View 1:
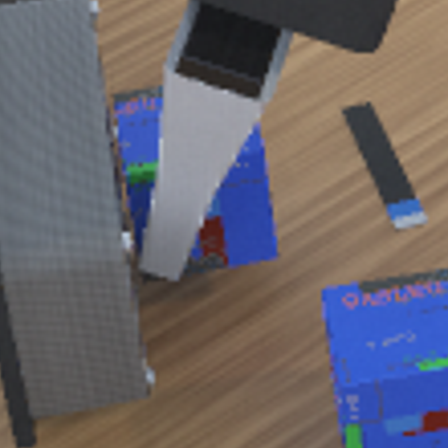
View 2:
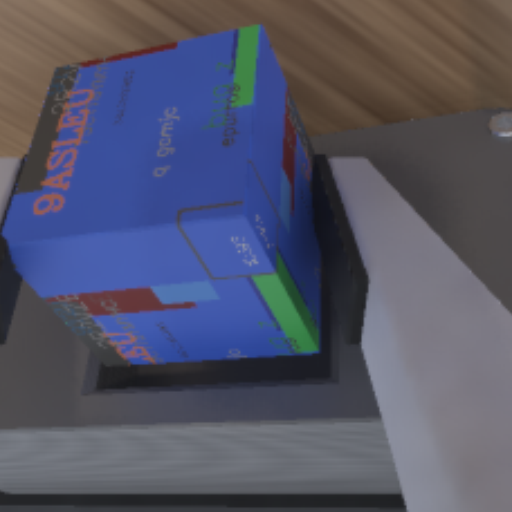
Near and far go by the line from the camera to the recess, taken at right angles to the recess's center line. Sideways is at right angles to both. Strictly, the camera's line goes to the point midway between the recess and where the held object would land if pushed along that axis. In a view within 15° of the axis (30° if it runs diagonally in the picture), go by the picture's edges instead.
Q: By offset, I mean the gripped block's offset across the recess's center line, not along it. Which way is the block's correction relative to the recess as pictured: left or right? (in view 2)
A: Left

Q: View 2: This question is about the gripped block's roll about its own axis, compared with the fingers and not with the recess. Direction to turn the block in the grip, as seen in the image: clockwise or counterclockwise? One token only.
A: counterclockwise

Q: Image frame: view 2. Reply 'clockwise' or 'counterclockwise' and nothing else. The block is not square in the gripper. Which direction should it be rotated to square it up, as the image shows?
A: counterclockwise

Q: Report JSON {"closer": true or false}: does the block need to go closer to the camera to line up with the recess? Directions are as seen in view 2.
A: {"closer": false}

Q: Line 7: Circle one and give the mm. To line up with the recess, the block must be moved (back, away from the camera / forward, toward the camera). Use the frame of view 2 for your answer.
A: Back, away from the camera, 0.7 mm

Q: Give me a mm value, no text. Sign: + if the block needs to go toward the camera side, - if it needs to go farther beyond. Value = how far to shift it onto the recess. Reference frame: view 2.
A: -0.7
